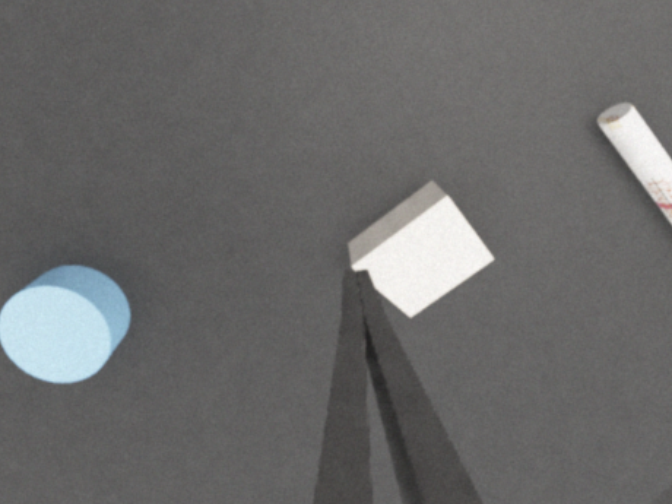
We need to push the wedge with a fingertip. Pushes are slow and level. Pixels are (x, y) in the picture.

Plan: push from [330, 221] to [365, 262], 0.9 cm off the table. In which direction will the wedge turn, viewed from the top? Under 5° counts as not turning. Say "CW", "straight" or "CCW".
CCW
